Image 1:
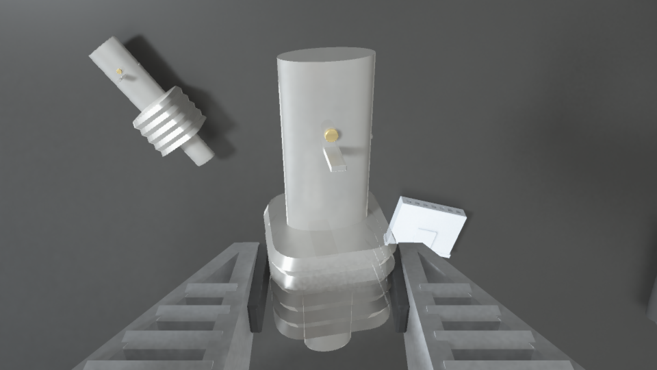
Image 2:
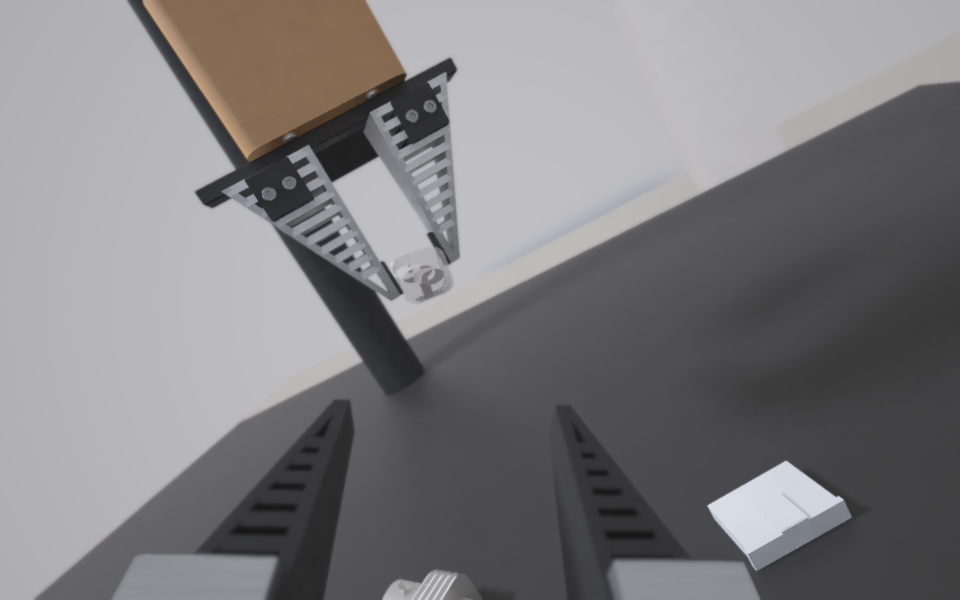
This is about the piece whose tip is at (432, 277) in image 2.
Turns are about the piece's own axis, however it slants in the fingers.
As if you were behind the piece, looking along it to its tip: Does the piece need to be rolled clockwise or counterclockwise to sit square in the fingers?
Clockwise
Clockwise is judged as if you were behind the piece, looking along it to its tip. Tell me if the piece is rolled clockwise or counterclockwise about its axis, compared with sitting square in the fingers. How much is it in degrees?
Counterclockwise, 11 deg
